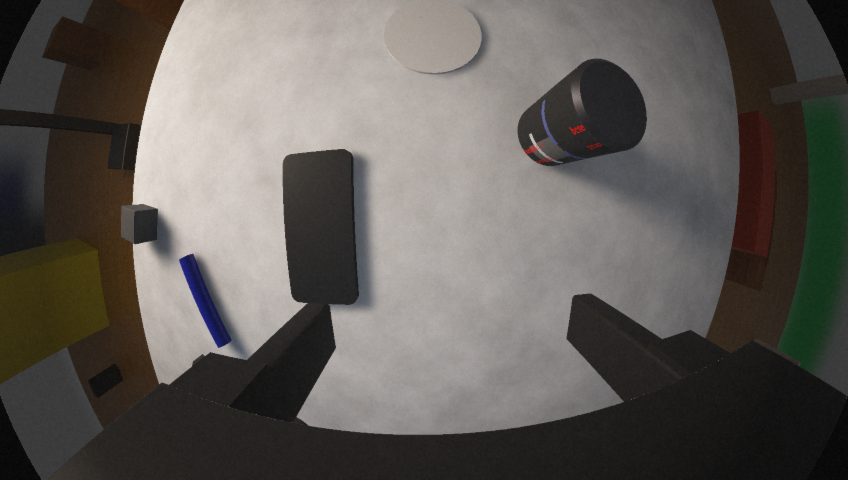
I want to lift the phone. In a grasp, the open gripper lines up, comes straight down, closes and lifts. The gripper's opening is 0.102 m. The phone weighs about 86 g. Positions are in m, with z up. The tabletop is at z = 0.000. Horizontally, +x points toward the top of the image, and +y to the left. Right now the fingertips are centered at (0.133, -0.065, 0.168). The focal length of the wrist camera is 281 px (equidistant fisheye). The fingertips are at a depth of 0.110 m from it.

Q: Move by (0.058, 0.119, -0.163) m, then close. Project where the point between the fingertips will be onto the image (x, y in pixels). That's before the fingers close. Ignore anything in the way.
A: (318, 193)

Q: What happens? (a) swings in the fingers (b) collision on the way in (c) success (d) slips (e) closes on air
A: c
